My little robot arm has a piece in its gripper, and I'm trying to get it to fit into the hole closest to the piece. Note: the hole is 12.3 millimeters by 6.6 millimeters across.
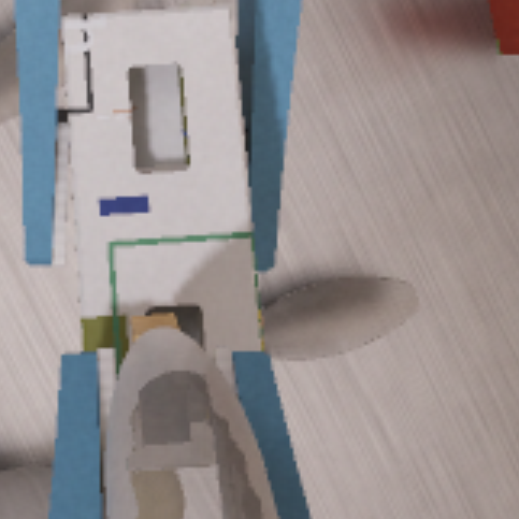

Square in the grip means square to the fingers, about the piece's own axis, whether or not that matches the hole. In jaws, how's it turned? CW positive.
-4°
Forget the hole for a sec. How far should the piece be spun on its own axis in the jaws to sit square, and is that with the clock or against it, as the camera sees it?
4 degrees with the clock
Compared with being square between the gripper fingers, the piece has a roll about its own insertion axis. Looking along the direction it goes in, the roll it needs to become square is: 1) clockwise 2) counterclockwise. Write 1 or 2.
1
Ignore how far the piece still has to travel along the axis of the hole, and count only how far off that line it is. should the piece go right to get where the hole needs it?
yes
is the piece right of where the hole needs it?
no
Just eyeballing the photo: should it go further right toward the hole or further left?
It should go further right.
